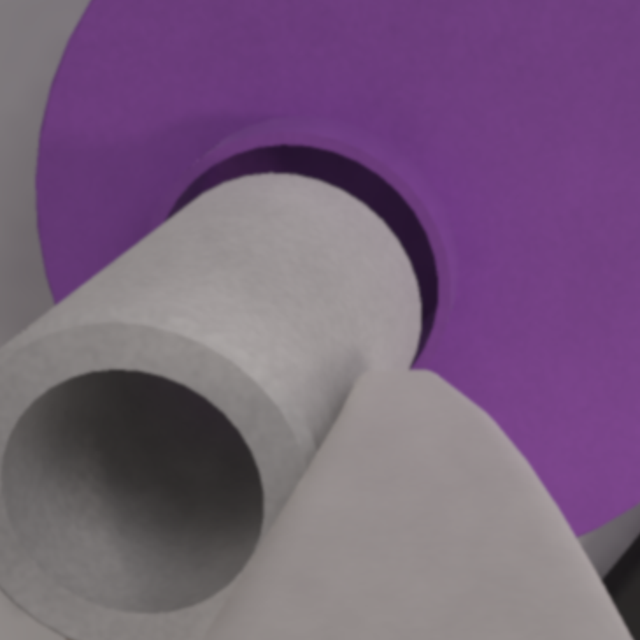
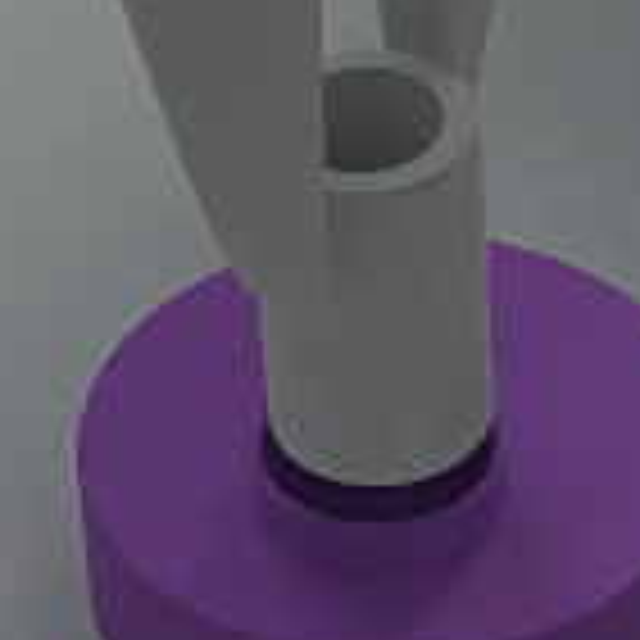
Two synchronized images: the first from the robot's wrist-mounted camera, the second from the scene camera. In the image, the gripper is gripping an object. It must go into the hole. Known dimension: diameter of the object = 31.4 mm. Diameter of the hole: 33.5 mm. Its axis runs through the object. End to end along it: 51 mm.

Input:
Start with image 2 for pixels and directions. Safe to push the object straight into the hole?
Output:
Yes. It's lined up and straight, so guide it straight in.

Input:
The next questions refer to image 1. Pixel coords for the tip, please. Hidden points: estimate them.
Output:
[284, 309]

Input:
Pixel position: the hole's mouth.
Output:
[296, 284]

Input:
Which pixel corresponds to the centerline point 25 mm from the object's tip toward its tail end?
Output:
[223, 384]

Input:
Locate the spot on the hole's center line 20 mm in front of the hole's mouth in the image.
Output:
[260, 339]

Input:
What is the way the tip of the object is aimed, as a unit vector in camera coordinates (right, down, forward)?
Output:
[0.04, -0.30, 0.95]

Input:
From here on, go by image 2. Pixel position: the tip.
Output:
[381, 408]

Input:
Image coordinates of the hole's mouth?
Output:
[377, 442]

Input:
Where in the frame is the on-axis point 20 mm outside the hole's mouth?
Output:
[374, 333]

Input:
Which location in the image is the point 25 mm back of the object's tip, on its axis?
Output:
[372, 272]

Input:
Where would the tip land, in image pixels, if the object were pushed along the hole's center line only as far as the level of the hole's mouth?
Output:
[382, 445]

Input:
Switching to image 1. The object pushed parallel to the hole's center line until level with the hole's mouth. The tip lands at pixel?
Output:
[295, 291]
